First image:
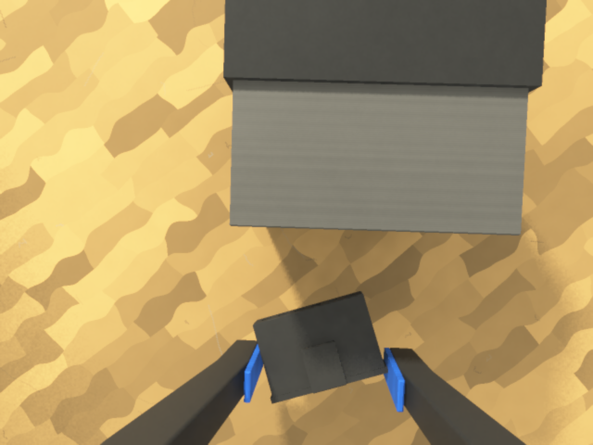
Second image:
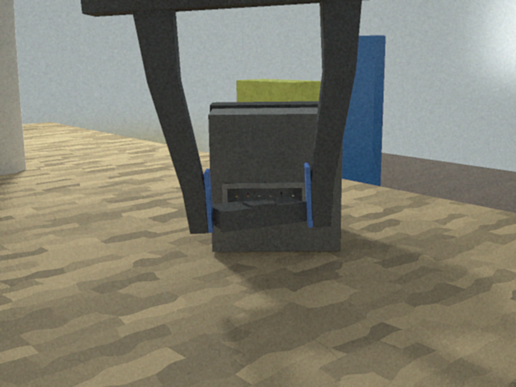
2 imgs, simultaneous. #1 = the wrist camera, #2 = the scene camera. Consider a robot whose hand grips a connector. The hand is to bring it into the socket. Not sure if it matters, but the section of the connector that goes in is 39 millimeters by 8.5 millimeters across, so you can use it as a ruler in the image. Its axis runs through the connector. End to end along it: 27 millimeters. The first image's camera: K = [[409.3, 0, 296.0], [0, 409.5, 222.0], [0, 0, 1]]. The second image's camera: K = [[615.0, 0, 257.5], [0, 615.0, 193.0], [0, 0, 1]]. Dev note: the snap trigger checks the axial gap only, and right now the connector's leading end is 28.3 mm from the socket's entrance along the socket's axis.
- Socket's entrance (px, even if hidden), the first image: (334, 226)
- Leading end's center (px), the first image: (307, 307)
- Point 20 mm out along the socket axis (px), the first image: (332, 283)
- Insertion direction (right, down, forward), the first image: [0.03, -1.00, -0.04]
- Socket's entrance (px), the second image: (264, 196)
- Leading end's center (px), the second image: (247, 208)
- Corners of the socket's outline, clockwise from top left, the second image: (227, 188), (302, 187), (302, 204), (227, 205)
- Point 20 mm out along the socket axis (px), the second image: (265, 205)
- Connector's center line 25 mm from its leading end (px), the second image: (263, 216)
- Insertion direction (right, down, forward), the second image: [0.00, -0.22, 0.97]
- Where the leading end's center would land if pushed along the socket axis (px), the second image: (248, 195)
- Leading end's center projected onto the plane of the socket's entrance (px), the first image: (310, 225)
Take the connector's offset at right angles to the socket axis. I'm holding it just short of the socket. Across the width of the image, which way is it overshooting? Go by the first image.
To the left.
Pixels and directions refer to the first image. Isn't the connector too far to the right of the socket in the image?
No
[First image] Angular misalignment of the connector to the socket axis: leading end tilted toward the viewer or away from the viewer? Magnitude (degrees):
Away, 5°
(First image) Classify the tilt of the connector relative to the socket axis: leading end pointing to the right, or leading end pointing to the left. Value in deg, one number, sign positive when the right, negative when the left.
-18
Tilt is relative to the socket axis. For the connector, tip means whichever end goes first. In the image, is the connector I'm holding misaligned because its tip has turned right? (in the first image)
No
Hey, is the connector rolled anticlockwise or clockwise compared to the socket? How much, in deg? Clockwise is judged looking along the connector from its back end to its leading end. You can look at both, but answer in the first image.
Anticlockwise, 3°
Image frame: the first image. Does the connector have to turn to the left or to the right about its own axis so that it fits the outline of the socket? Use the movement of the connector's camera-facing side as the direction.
Right
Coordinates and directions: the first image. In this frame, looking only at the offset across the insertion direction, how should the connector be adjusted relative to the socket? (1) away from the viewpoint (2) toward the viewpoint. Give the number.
1
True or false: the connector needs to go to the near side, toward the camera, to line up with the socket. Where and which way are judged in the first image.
False
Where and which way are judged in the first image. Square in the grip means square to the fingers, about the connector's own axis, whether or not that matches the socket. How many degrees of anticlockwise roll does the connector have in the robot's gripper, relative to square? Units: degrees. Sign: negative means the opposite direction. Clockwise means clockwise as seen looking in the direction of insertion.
1
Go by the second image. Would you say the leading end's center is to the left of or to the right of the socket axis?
Left
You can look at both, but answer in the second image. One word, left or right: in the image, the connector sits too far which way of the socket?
left
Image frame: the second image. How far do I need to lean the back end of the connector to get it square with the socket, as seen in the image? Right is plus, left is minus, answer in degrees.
-18°
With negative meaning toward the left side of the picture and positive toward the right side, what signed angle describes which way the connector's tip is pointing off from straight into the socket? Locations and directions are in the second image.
-18°
